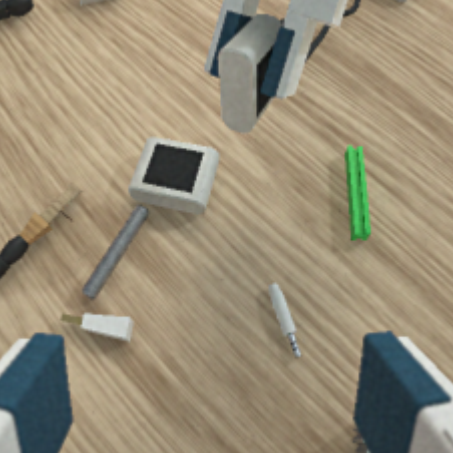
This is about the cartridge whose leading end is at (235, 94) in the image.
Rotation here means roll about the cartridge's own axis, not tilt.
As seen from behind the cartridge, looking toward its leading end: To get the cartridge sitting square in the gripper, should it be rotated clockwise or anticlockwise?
anticlockwise
